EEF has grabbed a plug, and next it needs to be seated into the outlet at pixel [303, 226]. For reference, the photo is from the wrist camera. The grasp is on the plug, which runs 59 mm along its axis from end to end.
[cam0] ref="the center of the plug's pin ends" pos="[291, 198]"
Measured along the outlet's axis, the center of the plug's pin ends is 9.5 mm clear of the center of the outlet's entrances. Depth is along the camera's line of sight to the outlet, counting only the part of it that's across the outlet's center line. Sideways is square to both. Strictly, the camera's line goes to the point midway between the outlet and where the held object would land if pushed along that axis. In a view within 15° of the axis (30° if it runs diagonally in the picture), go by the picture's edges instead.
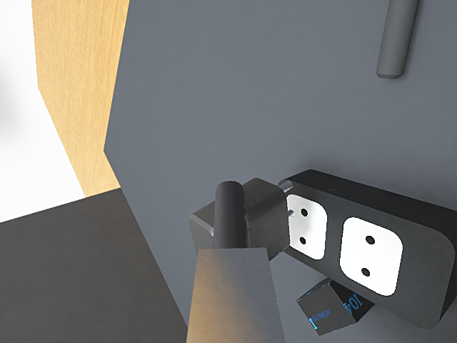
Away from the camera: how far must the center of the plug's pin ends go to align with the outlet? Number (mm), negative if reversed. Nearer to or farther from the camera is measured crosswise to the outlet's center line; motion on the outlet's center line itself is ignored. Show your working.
Leading end at [291, 198], outlet at [303, 226]
Gap along the axis ≈ 9.5 mm
Pushed straight in, it lands at [302, 193]
Its miss has a component of 15.0 px toward the camera
Scale that way ≈ 1.24 px/mm
Offset = 15.0 / 1.24 = 12.1 mm
Answer: 12.1

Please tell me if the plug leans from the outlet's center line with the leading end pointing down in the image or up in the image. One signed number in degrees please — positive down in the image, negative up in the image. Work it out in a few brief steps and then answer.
Leading end at [291, 198]
30 mm back along its center line: [252, 225]
If it were straight, that would be at [252, 216]
The difference has a component of 7.0 px down in the image
At about 2.02 px/mm, that's 7.0 / 2.02 = 3.5 mm
Its tail end leans asin(3.5 / 30) = 7° that way, so its leading end points up in the image
Answer: -7

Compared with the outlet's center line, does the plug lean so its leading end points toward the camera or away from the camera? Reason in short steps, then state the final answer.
If it were straight, the plug would be seen about 45° from end-on
It's seen about 52° from end-on
Its tail end leans 52 - 45 = 7° away from the camera, so its leading end points toward the camera
Answer: Toward

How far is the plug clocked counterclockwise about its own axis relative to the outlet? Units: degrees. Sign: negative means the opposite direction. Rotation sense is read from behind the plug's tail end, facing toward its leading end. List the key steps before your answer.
Across its leading end, its midline runs from [290, 180] to [292, 215]
Matched to the outlet, that would run from [289, 180] to [292, 215]
So it's rolled about 2° clockwise
Answer: -2

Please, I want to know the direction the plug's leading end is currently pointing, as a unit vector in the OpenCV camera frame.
[0.76, -0.40, 0.51]

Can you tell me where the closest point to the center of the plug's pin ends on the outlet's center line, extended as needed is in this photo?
[293, 232]
